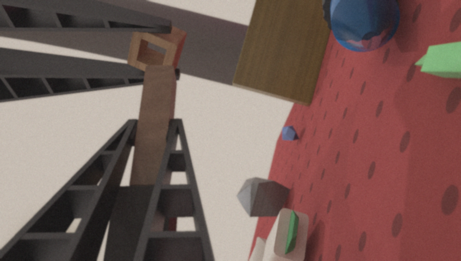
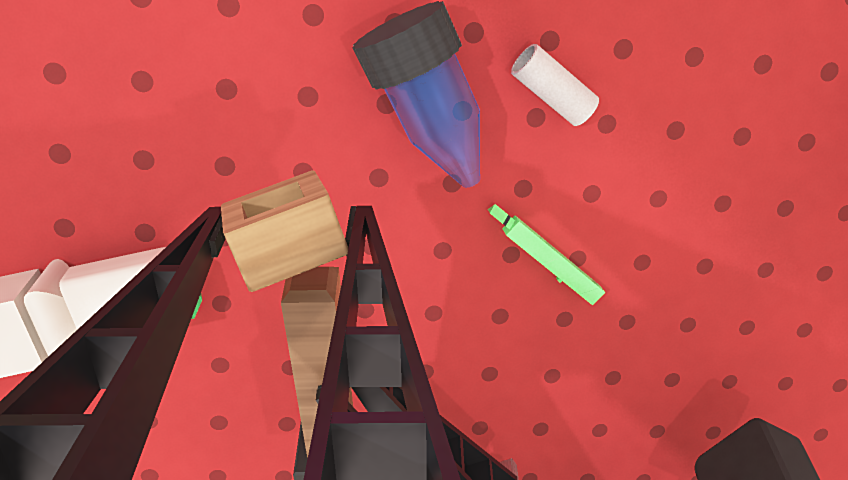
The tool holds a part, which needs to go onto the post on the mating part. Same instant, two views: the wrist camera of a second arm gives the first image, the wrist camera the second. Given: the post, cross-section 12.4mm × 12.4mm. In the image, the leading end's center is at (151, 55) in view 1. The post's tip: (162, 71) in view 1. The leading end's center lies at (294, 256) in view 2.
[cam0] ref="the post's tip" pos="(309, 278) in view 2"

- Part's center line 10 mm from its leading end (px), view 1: (159, 45)
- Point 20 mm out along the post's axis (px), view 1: (165, 40)
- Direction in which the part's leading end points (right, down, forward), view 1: [-0.24, 0.62, -0.75]
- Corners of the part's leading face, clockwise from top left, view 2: (243, 257), (333, 223), (351, 254), (249, 293)
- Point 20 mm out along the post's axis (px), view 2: (300, 208)
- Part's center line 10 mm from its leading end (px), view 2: (278, 215)
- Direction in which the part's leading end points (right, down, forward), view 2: [0.28, 0.88, 0.38]
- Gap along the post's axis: 12.0 mm
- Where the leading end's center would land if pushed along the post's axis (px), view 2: (300, 296)
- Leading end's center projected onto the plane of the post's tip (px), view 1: (148, 73)
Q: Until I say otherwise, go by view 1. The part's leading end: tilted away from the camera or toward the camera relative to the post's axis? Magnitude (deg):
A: Toward, 13°
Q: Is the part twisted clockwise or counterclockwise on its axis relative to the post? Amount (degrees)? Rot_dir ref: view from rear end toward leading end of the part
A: Counterclockwise, 18°
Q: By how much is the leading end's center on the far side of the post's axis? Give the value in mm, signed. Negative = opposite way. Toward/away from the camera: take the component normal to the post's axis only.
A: 2.8
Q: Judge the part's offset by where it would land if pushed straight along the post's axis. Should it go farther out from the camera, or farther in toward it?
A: Farther in toward the camera, 2.8 mm.
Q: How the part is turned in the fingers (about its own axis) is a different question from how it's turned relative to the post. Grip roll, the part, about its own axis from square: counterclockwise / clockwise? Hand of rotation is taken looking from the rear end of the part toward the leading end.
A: Counterclockwise
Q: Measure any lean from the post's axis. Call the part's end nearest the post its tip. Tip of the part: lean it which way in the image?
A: Right
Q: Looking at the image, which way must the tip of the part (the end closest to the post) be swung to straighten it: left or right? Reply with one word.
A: right
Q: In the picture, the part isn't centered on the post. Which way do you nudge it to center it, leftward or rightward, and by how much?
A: Rightward, 5.8 mm
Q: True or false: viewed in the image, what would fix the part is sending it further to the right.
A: True
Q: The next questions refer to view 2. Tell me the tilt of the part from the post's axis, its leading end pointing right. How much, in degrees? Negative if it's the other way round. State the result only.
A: 13
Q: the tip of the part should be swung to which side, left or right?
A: left
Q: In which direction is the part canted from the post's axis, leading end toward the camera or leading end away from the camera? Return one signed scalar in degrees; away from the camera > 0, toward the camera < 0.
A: -18
